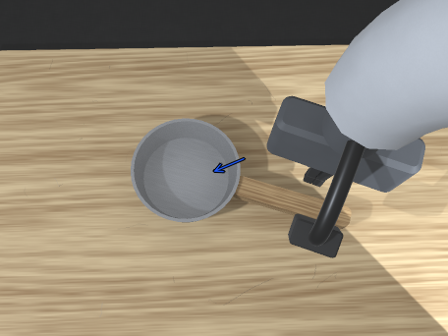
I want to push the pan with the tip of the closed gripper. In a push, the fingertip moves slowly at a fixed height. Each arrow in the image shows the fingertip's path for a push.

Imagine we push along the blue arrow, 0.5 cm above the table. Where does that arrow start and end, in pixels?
From [244, 158] to [214, 170]

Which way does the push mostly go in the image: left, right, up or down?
left

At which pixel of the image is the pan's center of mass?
[196, 177]

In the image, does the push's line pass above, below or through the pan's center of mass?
Through it

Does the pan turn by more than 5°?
No.
